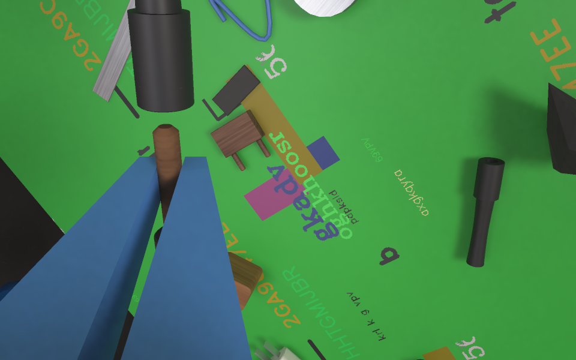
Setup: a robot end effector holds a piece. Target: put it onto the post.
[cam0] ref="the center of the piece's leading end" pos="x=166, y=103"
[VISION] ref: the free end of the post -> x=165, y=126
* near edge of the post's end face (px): x=165, y=128
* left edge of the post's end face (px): x=157, y=126
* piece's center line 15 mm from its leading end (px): x=161, y=49
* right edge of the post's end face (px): x=172, y=125
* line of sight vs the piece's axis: 73°
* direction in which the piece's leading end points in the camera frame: [-0.04, 0.89, 0.45]

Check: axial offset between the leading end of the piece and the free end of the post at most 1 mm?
no
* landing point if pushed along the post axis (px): x=167, y=121

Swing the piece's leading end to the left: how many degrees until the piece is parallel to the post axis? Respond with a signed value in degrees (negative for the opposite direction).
-1

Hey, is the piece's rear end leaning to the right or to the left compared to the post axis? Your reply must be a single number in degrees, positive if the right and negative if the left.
1

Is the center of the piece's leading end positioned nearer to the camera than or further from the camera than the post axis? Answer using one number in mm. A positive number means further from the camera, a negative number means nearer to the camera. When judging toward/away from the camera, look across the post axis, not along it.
4

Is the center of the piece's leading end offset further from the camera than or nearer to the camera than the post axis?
further

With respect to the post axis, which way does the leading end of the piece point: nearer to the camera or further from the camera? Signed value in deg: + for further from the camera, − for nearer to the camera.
0
